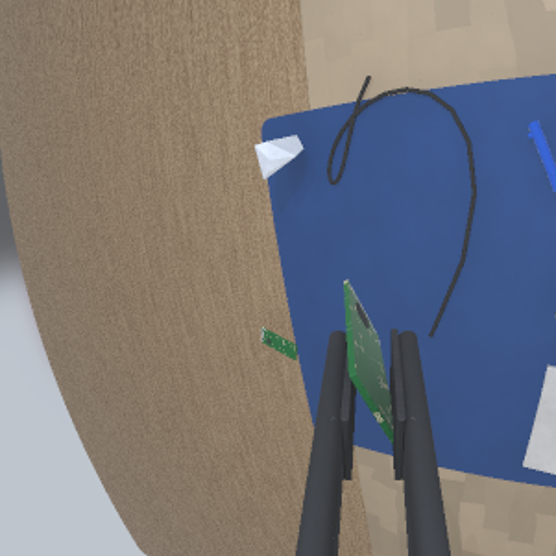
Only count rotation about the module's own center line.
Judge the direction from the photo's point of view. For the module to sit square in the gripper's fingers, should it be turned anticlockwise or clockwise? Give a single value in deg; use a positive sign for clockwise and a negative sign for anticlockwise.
25
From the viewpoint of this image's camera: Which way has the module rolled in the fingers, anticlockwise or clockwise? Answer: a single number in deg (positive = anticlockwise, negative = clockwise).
25
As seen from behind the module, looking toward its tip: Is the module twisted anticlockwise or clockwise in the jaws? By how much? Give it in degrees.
anticlockwise, 25°
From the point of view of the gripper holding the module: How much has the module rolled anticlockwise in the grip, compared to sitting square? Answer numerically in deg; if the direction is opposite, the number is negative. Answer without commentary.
25
